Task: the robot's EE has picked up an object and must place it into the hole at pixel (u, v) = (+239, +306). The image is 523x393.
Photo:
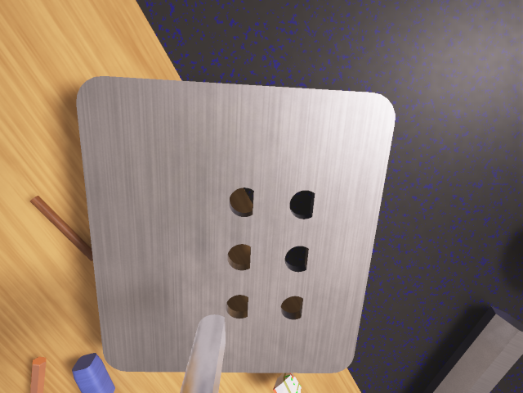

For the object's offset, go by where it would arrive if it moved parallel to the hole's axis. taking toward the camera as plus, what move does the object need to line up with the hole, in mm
-15 mm
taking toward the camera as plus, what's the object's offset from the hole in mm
+15 mm
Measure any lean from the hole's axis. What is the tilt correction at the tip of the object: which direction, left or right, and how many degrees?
Left, 3°
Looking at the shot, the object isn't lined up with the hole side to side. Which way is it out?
Left
